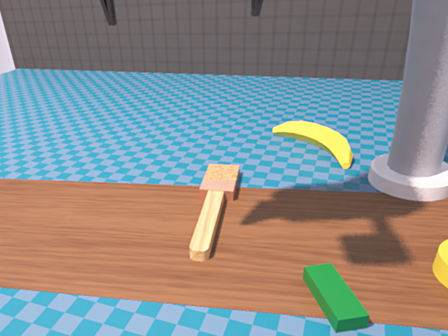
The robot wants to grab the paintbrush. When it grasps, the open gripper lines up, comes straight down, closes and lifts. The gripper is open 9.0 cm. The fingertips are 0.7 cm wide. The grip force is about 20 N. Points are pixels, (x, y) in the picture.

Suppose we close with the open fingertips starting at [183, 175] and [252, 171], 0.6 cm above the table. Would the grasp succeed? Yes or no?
Yes
